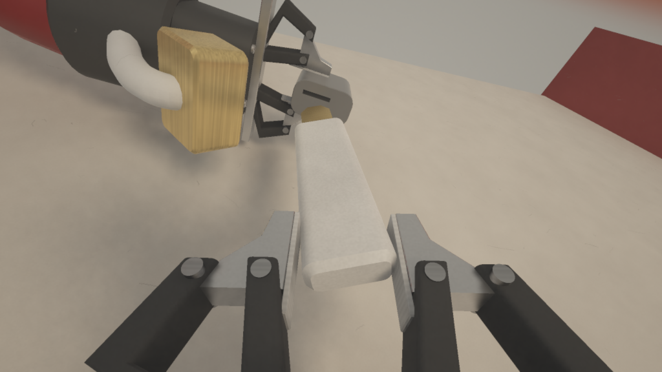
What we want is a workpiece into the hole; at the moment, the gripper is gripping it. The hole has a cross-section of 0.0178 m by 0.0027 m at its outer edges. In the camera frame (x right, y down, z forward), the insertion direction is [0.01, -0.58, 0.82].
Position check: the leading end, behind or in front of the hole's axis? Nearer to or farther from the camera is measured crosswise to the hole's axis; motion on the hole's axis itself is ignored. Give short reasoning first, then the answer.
Leading end at (314, 106), hole at (316, 96)
Gap along the axis ≈ 13.7 mm
Pushed straight in, it lands at (315, 99)
Its miss has a component of 3.6 px away from the viewer
Scale that way ≈ 1.59 px/mm
Offset = 3.6 / 1.59 = 2.3 mm
=> behind

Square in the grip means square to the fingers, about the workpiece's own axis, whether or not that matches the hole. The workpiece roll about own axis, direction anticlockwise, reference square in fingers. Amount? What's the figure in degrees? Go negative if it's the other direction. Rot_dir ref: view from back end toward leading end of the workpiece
8

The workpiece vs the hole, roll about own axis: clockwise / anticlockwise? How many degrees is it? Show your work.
Across its leading end, its midline runs from (307, 107) to (320, 105)
Matched to the hole, that would run from (307, 105) to (320, 108)
So it's rolled about 25° anticlockwise
=> anticlockwise, 25°

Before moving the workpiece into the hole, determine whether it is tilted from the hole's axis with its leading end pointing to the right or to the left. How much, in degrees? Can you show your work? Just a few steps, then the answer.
Leading end at (314, 106)
50 mm back along its center line: (323, 147)
If it were straight, that would be at (307, 145)
The difference has a component of 16.3 px to the right
At about 2.28 px/mm, that's 16.3 / 2.28 = 7.1 mm
Its back end leans asin(7.1 / 50) = 8° that way, so its leading end points to the left
=> left, 8°
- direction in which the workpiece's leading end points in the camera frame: [-0.13, -0.59, 0.79]
